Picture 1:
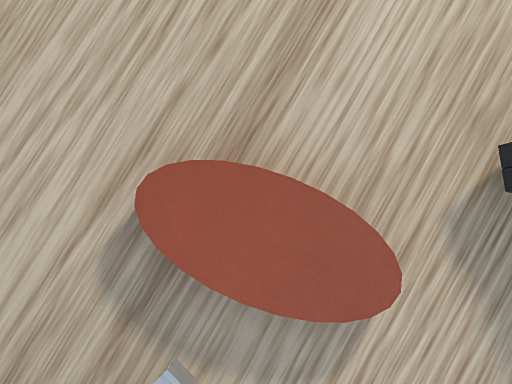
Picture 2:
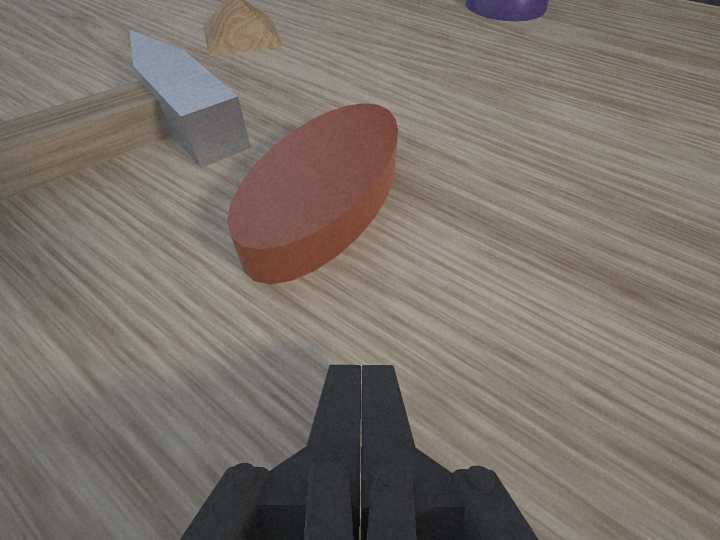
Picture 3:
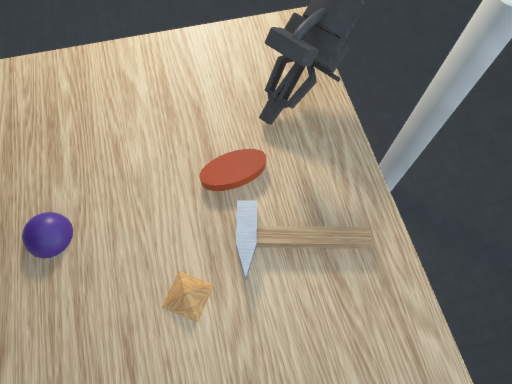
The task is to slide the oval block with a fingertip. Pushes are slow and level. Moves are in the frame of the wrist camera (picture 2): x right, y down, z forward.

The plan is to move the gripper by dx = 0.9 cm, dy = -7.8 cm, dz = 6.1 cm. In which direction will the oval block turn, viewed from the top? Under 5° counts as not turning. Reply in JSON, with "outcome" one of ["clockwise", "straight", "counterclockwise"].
{"outcome": "counterclockwise"}

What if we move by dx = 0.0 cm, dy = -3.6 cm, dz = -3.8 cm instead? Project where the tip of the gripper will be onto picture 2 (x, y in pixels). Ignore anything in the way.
[361, 269]

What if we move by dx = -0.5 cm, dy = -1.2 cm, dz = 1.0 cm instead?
[344, 347]
